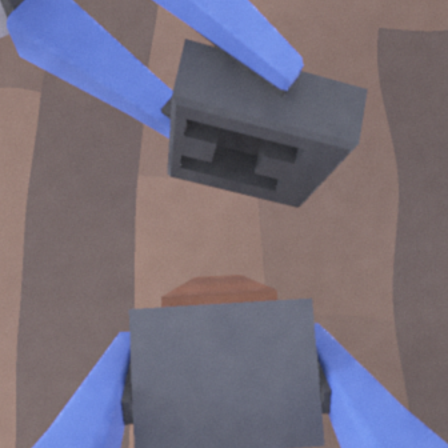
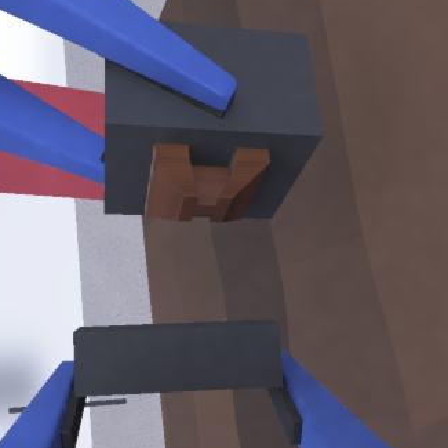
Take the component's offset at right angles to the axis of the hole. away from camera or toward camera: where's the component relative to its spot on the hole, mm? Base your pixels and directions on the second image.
away from camera, 3.3 mm
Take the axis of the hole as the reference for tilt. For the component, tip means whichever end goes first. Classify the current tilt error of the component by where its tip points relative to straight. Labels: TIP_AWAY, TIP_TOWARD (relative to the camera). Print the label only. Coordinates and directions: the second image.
TIP_TOWARD
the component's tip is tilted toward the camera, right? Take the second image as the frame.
yes
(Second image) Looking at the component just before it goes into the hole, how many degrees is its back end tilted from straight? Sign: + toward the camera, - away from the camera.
-15°
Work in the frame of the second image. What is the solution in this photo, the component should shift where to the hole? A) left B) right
A
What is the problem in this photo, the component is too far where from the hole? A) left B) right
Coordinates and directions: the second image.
B
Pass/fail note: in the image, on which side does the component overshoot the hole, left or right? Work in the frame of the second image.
Right
